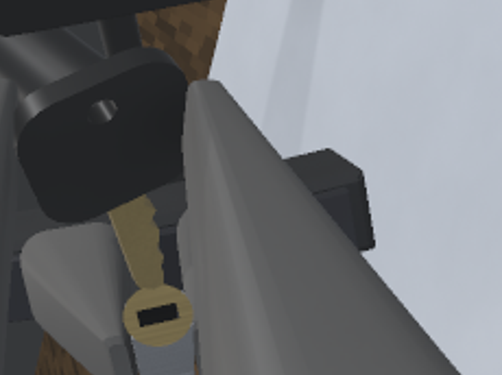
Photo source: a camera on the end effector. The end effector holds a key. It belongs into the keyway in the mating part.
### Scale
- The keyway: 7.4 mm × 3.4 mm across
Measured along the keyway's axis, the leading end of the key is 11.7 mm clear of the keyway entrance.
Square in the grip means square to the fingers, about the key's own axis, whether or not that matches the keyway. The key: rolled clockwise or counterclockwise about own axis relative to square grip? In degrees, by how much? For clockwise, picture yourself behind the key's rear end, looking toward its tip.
Counterclockwise, 23°

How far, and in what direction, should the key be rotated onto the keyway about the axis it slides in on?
14 degrees clockwise

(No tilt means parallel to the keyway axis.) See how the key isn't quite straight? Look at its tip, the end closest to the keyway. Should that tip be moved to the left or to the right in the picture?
Left

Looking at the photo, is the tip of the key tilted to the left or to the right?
To the right.

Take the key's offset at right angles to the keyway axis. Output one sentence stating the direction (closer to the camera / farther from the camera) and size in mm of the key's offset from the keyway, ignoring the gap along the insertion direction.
The key is 2 mm farther from the camera.

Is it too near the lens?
No

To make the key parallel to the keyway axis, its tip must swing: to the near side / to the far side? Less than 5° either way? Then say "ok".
Far side
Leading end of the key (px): (155, 281)
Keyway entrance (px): (158, 314)
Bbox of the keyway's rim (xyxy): [136, 302, 180, 327]
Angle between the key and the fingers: 90°
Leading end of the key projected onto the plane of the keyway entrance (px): (159, 307)
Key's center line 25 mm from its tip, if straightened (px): (145, 209)
